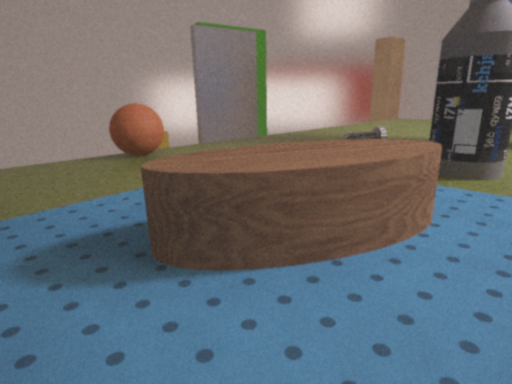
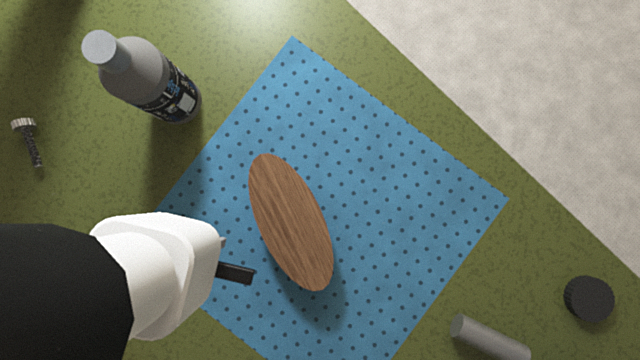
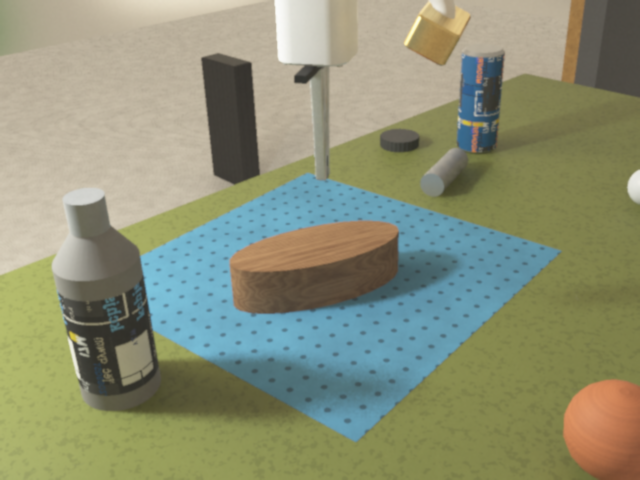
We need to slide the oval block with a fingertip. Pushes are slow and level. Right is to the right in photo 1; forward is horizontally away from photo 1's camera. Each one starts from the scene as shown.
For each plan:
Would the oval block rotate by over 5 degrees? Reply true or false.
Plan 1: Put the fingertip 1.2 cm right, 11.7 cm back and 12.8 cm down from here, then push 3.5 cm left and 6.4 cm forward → true
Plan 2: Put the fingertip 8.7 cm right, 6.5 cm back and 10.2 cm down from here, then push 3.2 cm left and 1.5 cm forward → true
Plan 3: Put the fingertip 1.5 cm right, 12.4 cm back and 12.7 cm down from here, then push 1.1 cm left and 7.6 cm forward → false
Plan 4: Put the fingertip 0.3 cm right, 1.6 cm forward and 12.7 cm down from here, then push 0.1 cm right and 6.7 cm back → false
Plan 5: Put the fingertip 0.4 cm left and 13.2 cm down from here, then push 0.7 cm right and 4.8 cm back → false
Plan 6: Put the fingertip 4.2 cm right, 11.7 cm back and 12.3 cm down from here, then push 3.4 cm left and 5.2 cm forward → false
